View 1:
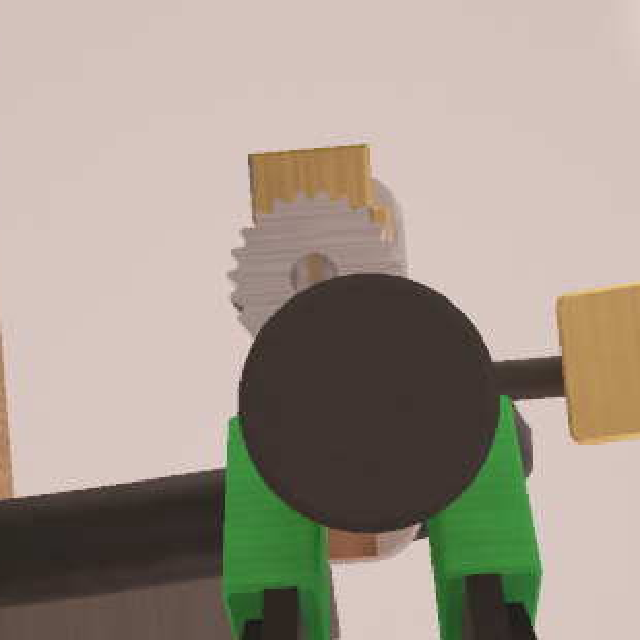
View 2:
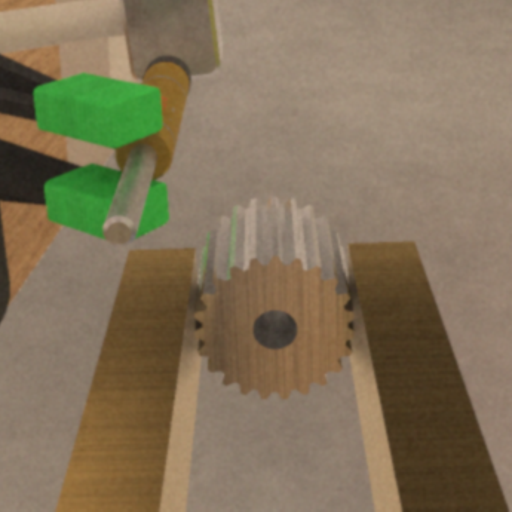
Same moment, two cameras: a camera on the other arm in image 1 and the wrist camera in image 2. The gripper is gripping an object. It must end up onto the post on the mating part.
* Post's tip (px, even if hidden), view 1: (371, 456)
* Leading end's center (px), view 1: (314, 276)
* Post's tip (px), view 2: (119, 233)
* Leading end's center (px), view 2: (272, 262)
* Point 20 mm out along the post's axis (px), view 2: (102, 285)
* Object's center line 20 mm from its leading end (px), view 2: (274, 317)
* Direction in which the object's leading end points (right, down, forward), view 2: [0.00, -0.34, 0.94]
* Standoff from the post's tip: 0.2 mm
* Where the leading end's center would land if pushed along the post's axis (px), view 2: (272, 261)
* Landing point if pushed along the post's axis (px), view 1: (314, 276)
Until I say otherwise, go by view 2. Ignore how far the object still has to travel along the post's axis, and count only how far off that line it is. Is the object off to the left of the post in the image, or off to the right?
It's off to the right.
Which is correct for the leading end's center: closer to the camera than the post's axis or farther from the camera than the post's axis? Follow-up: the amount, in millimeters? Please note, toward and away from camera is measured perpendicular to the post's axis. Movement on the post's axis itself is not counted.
Farther, 1.7 mm
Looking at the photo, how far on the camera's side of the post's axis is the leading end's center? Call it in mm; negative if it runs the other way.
-1.7
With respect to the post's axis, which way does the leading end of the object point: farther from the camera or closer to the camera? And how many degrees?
0 degrees
